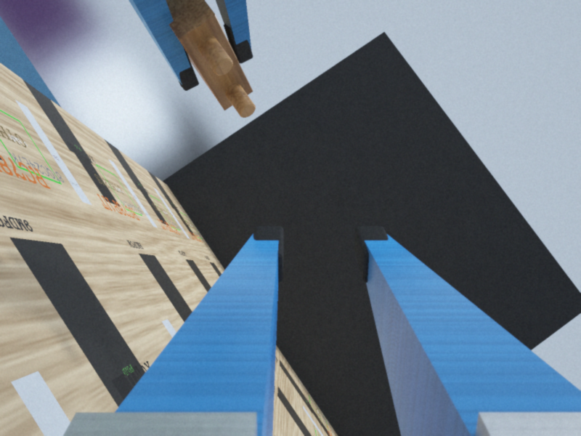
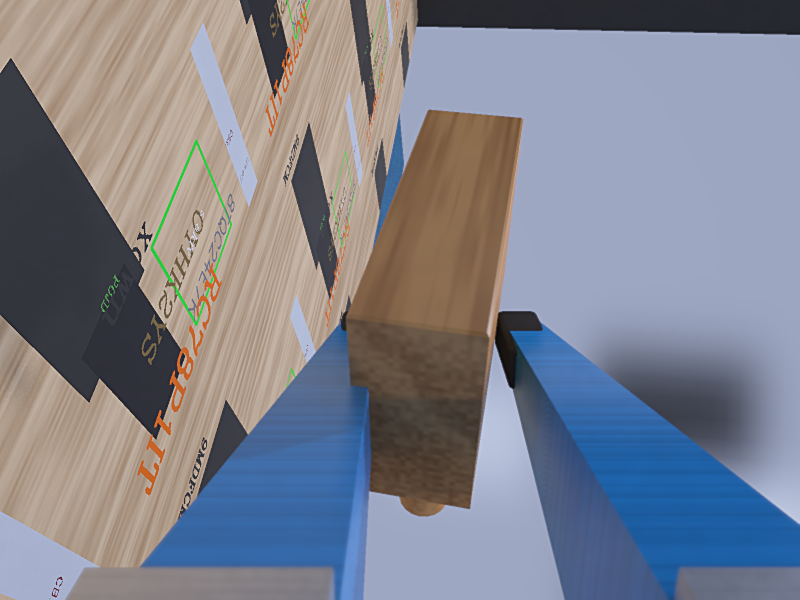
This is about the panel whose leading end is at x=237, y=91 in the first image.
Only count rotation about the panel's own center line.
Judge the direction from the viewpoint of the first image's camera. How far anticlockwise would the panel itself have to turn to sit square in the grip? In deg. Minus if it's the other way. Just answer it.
-12
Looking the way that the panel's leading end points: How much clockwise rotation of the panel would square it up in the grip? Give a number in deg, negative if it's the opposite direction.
-12
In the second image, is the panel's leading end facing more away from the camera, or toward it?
Away
